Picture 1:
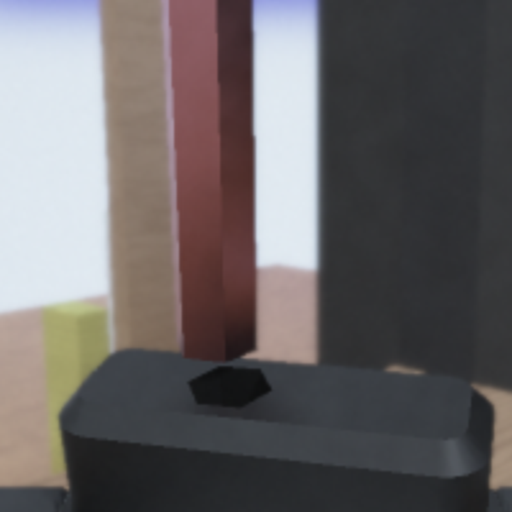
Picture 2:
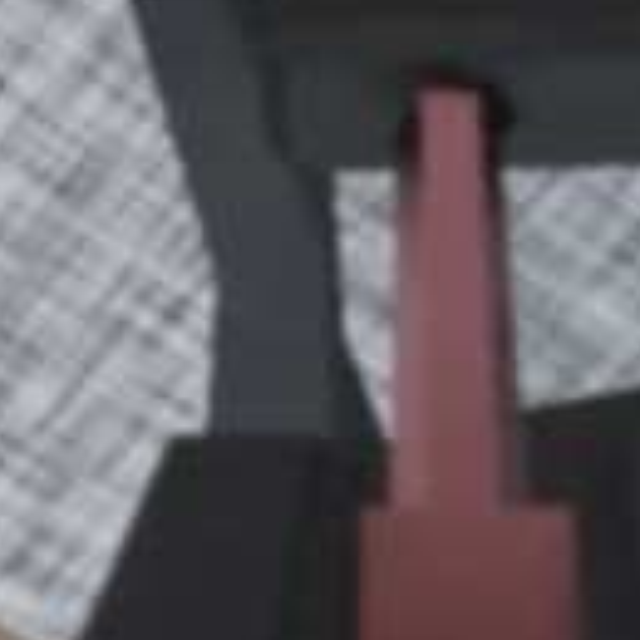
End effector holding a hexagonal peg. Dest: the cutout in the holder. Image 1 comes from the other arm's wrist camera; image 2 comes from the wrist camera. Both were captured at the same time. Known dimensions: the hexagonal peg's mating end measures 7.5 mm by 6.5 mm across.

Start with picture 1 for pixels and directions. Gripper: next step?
Swing the hexagonal peg's back end 5 degrees toward the viewer, pivoting on its leading end. Roll it 2 degrees anticlockwise, as seen from its back end. Move the hexagonal peg 1 mm to the right and 2 mm toward the viewer. Then guide it straight in.
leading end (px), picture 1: (216, 346)
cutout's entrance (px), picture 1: (229, 386)
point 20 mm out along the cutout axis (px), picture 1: (216, 165)
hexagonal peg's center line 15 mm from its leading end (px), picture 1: (212, 177)
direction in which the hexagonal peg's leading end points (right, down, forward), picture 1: [0.00, 0.94, 0.35]
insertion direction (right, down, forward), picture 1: [0.03, 0.90, 0.44]
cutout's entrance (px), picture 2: (466, 117)
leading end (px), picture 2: (447, 130)
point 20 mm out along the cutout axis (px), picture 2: (474, 323)
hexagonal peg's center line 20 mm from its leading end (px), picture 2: (454, 322)
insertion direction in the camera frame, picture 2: [-0.04, -0.66, 0.75]
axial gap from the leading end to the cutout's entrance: 3 mm
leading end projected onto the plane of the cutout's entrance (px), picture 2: (446, 102)
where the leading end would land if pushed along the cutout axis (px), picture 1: (218, 376)
